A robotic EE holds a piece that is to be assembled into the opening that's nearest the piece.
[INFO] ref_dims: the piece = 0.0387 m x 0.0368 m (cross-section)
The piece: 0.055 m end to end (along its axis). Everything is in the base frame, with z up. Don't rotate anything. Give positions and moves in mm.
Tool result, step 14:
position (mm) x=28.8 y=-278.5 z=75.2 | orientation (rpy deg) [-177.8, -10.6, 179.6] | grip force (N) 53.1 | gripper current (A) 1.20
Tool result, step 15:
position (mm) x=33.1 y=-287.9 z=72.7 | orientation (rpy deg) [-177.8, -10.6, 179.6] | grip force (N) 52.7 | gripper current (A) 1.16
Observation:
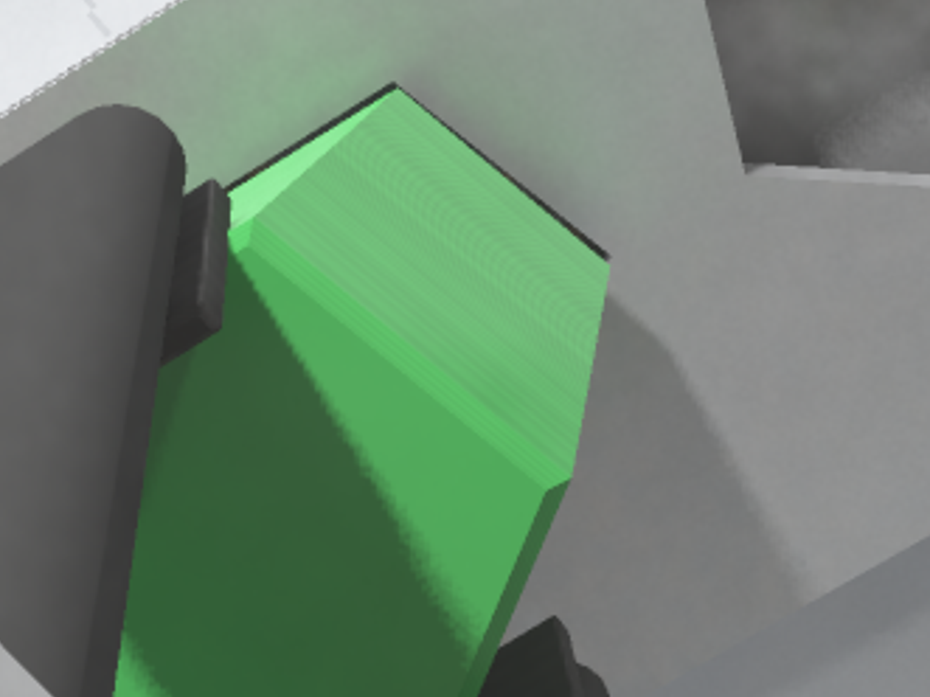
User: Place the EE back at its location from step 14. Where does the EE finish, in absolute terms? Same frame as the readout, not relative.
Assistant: x=28.8 y=-278.5 z=75.2
